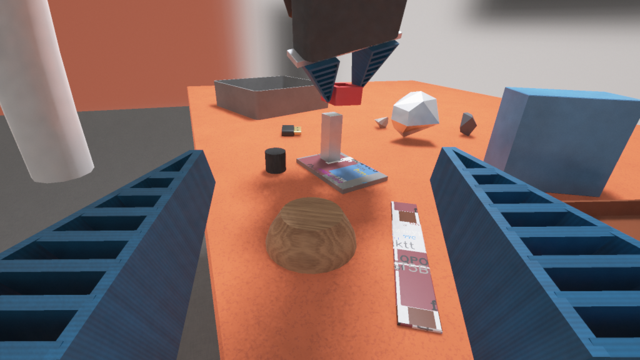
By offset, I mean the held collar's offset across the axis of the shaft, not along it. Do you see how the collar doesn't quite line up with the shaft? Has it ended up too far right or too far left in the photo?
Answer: It's ended up too far right.
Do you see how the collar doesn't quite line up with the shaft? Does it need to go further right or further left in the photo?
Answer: It needs to go further left.
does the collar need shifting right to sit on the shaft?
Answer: no
